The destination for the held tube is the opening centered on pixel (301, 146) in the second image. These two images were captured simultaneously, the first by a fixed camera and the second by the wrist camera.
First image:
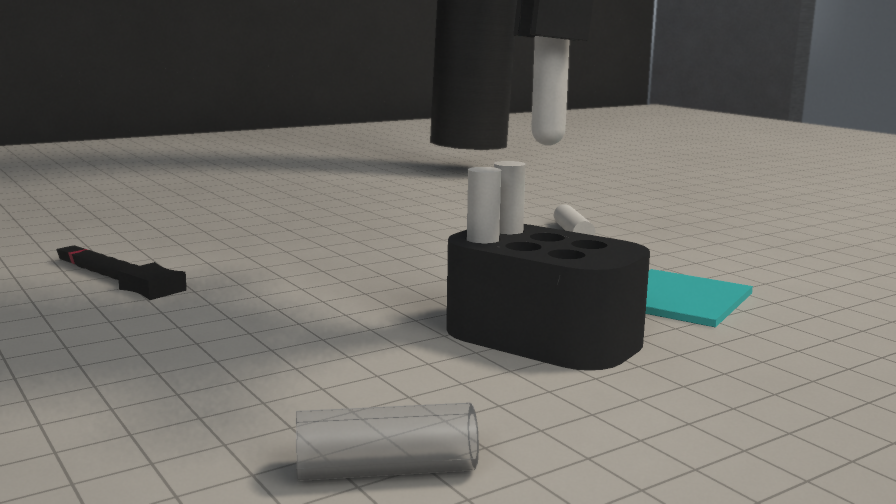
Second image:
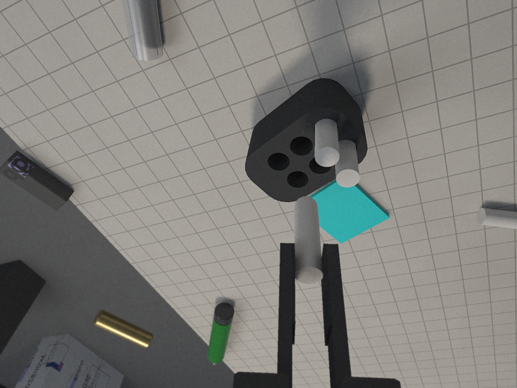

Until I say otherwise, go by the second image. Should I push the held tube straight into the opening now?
No. Tilt the held tube's tail end 3 degrees to the left, pivoting on its tip. Shift the held tube 0.0028 m to the left and 0.0072 m nearer to the camera. Then guide it straight in.
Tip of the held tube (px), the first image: (547,145)
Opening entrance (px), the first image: (523,246)
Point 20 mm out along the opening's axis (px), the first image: (526,179)
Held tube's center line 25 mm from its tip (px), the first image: (551,57)
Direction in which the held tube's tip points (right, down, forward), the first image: [-0.02, 0.98, 0.21]
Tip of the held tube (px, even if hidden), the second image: (305,200)
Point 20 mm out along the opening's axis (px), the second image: (300,172)
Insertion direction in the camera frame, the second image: [0.11, -0.66, 0.74]
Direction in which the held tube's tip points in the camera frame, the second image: [0.06, -0.67, 0.74]
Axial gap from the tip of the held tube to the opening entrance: 0.0294 m
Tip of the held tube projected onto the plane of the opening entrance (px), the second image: (306,158)
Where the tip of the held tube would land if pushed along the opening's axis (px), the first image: (543,242)
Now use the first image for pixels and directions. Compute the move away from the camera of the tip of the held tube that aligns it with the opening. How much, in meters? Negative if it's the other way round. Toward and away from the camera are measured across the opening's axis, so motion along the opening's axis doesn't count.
-0.0050
